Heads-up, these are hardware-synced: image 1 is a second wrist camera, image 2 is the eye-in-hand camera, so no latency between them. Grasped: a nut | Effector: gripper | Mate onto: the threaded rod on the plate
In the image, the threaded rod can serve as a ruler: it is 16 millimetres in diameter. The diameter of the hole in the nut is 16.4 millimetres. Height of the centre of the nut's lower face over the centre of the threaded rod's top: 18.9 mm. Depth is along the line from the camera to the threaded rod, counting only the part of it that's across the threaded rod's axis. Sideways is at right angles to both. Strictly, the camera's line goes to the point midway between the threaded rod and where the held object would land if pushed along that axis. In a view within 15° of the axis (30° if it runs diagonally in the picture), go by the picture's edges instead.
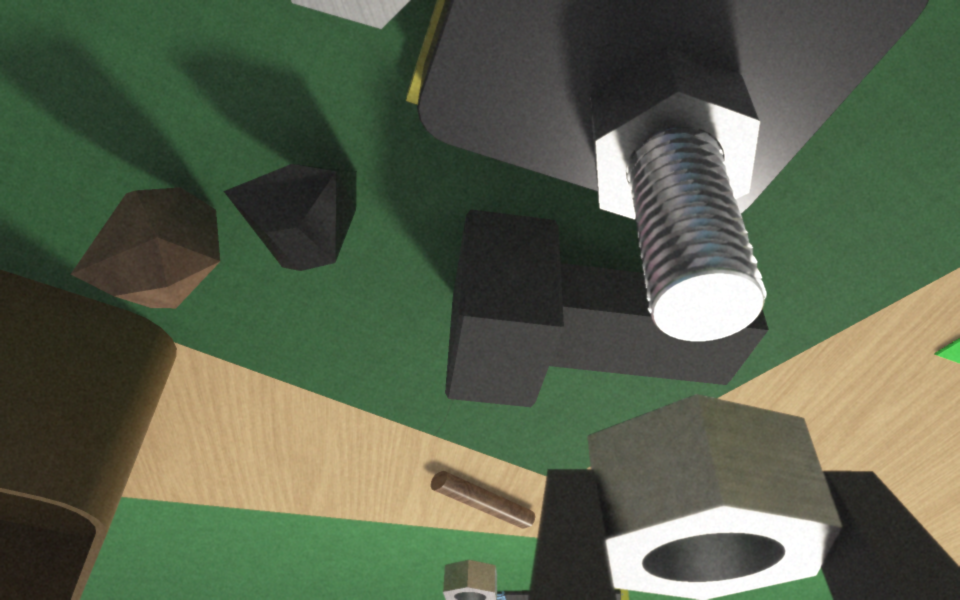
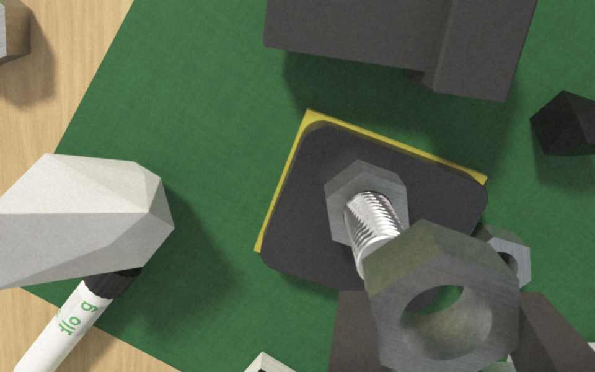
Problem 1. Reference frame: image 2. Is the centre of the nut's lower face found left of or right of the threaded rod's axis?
Right
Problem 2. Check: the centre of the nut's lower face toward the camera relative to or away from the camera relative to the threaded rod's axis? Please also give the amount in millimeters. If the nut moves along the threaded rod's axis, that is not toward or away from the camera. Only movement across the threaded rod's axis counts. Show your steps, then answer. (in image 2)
Image 2: leading end at (426, 281), threaded rod at (387, 263)
Image 1: leading end at (689, 453), threaded rod at (707, 309)
Let g be the gap along the axis, d the offset away from image 2's camera, and s the offset to the right in image 2
s ≈ 6.5 mm
In image 2 it looks 6.2 mm out along the axis: 0.53 g + 0.84 d - 0.05 s = 6.2
In image 1 it looks 17.8 mm out along the axis: 0.79 g - 0.61 d + 0.04 s = 17.8
Solving: g = 19.0 mm, d = -4.2 mm
So: 4.2 mm toward
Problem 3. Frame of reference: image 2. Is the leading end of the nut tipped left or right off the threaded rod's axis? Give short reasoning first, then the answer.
Leading end at (426, 281)
10 mm back along its center line: (439, 311)
If it were straight, that would be at (441, 311)
The difference has a component of 1.6 px left
At about 5.44 px/mm, that's 1.6 / 5.44 = 0.3 mm
Its back end leans asin(0.3 / 10) = 2° that way, so its leading end points right
So: Right
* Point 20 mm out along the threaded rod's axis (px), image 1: (737, 436)
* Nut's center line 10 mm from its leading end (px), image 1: (705, 529)
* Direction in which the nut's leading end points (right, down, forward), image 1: [0.00, -0.76, 0.65]
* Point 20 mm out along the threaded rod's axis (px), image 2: (405, 311)
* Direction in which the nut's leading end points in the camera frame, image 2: [0.03, -0.35, 0.94]
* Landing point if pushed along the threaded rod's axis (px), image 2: (405, 239)
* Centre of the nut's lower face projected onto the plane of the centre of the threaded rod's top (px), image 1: (668, 337)
